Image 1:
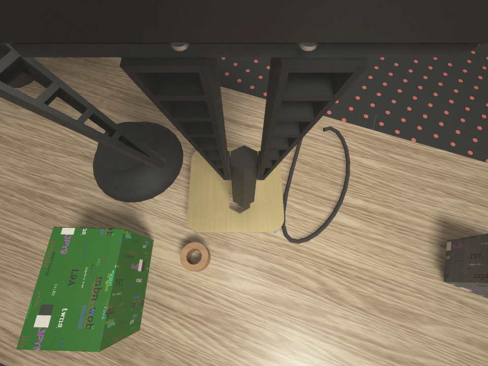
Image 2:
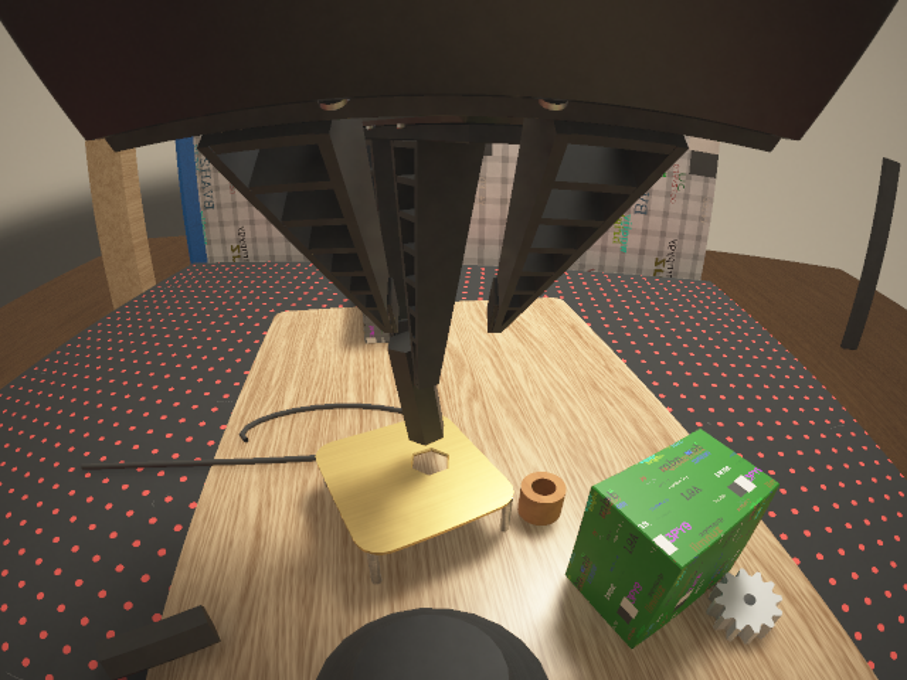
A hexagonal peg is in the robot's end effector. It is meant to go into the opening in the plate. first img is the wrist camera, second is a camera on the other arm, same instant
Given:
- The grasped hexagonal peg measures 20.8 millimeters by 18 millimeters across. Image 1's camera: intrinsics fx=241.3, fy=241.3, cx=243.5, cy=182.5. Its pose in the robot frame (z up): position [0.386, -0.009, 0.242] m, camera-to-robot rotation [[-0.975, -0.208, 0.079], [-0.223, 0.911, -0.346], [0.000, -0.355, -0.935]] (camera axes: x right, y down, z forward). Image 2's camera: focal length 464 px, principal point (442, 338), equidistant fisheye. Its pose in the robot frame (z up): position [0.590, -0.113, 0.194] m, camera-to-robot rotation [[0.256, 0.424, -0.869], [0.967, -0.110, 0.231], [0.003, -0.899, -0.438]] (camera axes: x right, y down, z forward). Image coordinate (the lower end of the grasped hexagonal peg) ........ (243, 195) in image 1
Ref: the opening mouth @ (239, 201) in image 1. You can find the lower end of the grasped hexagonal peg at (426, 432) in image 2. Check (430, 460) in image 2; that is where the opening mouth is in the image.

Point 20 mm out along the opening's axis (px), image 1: (239, 194)
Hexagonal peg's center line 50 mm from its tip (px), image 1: (244, 163)
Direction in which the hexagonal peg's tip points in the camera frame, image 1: [-0.01, 0.49, 0.87]
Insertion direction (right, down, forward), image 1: [0.00, 0.35, 0.93]
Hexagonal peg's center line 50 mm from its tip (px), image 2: (410, 352)
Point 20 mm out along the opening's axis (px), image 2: (429, 432)
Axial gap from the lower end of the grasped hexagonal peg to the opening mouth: 17.1 mm
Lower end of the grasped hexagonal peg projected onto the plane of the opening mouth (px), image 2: (427, 457)
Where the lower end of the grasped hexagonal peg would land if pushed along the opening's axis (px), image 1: (243, 201)
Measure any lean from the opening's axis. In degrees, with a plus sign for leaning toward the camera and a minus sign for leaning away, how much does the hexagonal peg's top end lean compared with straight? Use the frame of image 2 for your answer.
+3°
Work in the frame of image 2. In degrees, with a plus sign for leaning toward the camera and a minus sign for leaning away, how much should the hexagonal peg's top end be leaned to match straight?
-3°
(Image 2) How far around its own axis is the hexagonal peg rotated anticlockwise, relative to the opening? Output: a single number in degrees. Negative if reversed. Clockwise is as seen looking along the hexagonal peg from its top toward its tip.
-1
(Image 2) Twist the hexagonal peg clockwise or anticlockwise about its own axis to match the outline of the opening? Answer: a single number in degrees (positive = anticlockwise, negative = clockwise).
1
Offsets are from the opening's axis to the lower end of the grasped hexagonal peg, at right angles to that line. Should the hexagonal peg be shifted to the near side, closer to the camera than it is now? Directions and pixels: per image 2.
Yes
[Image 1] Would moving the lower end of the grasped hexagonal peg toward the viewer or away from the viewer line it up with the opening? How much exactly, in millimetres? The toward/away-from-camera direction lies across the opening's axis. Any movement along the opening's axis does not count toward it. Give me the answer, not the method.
Away, 0.2 mm
